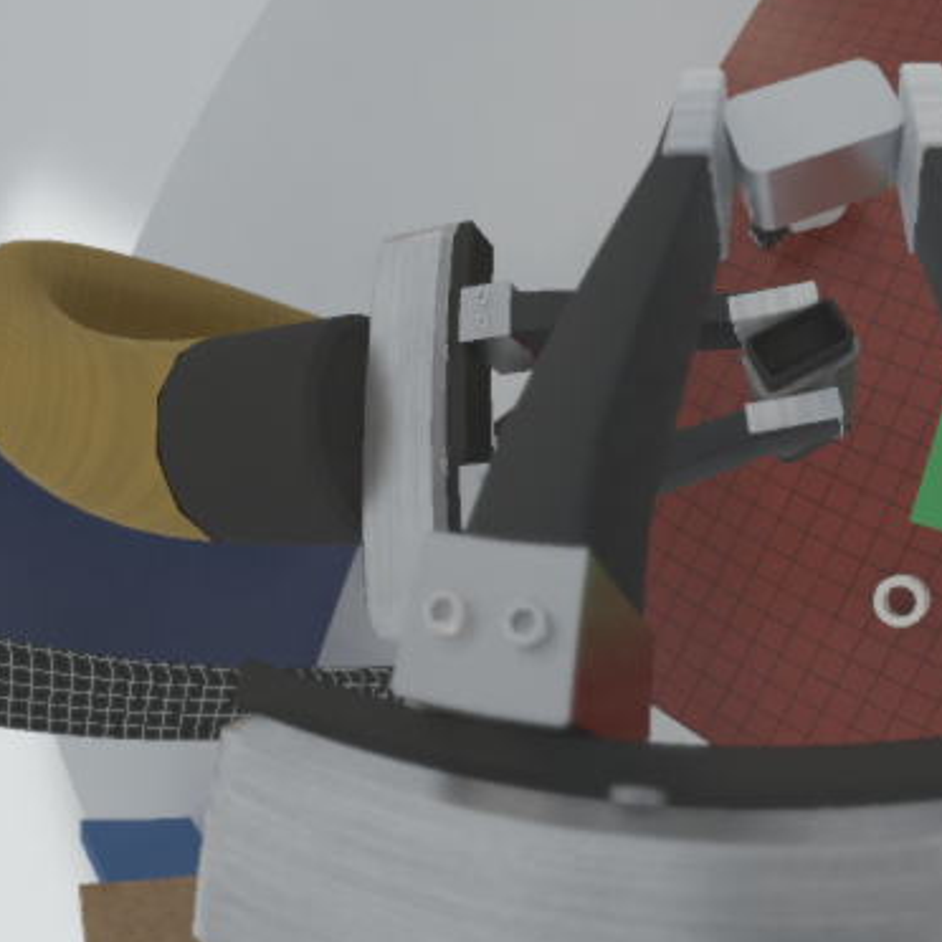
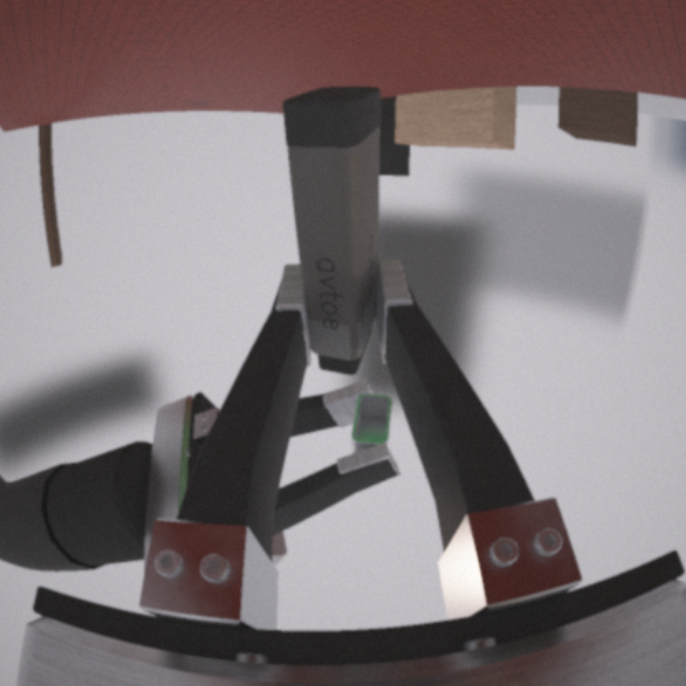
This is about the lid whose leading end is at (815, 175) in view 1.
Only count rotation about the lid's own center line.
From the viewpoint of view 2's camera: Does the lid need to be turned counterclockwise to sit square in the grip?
yes
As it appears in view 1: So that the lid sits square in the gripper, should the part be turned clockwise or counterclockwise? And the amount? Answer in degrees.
20° clockwise
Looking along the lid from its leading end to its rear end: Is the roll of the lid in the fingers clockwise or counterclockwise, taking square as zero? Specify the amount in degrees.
20° clockwise
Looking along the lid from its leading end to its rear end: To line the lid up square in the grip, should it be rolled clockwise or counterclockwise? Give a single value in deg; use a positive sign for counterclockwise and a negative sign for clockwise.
20
